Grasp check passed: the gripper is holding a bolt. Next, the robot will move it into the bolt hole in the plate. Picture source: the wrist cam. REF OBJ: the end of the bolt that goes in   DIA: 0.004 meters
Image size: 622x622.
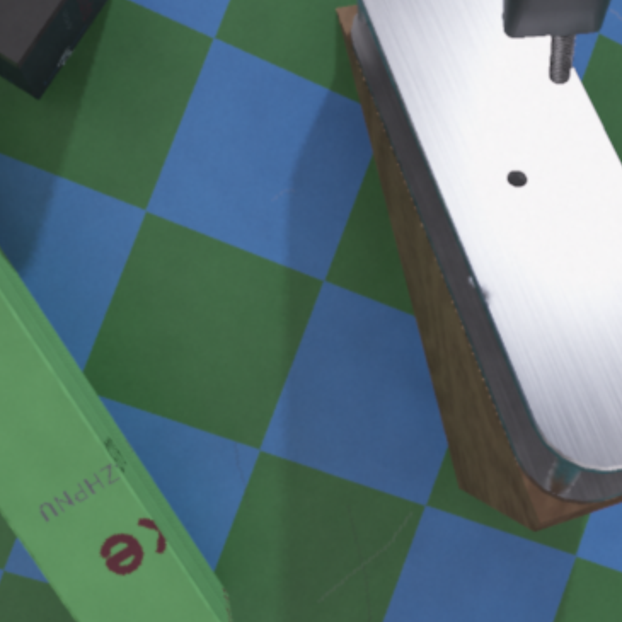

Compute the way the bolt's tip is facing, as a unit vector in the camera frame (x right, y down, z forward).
[0.00, 0.28, 0.96]

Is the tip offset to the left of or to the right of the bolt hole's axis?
right

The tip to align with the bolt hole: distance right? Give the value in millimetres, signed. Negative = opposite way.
-2.3

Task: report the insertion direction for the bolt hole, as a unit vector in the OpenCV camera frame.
[-0.15, 0.43, 0.89]

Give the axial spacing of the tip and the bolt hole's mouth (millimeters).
29.2 mm

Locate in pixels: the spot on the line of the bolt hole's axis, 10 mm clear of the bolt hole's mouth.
[526, 145]

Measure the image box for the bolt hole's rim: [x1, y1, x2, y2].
[505, 169, 528, 188]

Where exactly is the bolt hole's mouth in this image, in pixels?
[517, 178]

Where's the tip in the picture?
[559, 75]

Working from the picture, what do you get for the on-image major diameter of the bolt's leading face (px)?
24 px

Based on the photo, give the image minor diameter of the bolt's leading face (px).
21 px

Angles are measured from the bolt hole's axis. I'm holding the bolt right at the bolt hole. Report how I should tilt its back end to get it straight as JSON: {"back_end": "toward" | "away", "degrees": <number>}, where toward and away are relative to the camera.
{"back_end": "away", "degrees": 11}

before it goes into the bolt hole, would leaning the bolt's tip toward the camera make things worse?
no

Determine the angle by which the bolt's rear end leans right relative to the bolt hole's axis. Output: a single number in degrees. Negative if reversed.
-6
